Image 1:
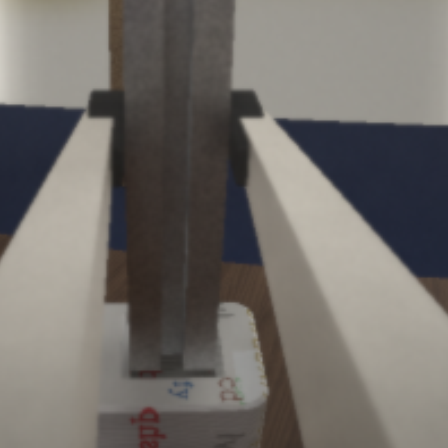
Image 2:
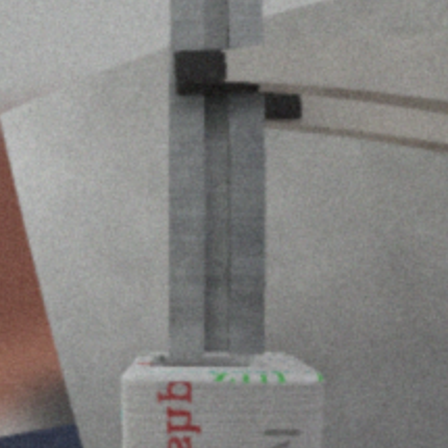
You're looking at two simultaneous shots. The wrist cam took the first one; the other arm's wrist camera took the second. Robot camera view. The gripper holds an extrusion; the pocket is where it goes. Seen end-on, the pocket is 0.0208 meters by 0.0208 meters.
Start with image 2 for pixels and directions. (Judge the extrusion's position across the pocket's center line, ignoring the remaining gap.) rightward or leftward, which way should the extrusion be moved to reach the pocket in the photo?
leftward
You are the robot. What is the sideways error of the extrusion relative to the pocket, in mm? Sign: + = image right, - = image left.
+1.8 mm
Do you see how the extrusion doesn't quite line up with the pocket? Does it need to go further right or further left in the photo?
It needs to go further left.
